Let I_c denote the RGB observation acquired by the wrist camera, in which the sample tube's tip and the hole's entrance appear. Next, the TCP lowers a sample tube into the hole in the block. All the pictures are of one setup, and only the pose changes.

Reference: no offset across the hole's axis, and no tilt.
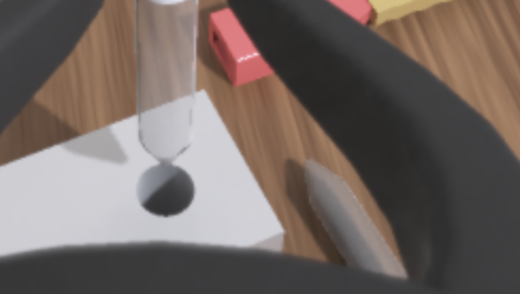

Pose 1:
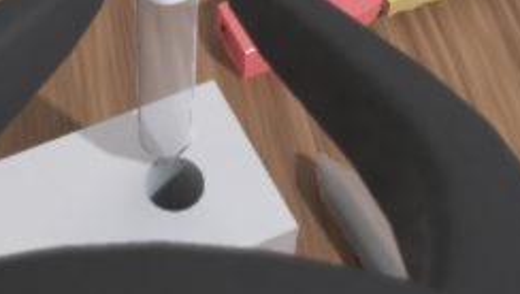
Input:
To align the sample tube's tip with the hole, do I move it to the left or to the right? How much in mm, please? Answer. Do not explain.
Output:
right, 2 mm
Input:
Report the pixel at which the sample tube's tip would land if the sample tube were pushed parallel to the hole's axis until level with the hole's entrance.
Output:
(165, 164)

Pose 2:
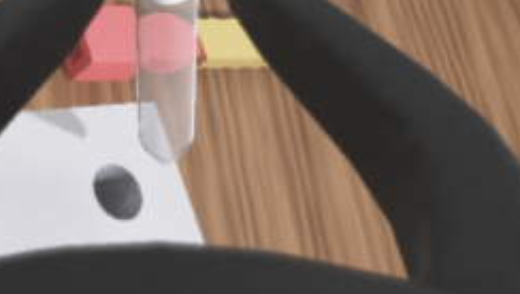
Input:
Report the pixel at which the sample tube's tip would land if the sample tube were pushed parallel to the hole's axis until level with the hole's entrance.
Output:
(128, 187)

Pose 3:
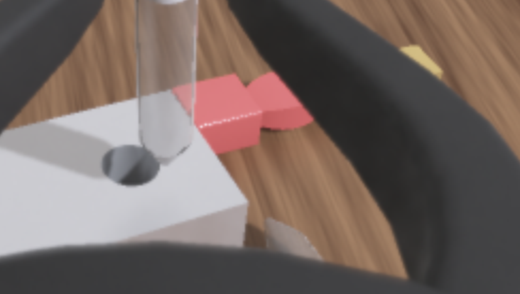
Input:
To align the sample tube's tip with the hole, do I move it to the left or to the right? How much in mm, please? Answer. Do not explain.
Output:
left, 7 mm
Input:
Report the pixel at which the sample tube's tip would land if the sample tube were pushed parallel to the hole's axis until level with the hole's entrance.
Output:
(163, 187)

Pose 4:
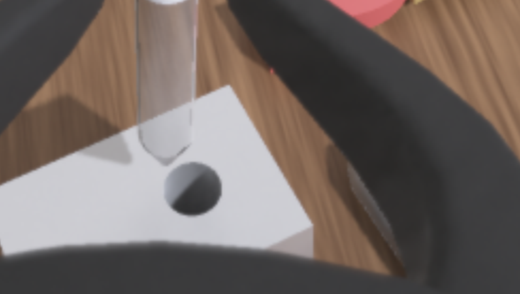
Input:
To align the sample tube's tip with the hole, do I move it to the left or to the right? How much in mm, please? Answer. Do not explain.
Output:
right, 4 mm
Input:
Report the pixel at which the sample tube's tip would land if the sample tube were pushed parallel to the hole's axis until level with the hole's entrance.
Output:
(170, 188)
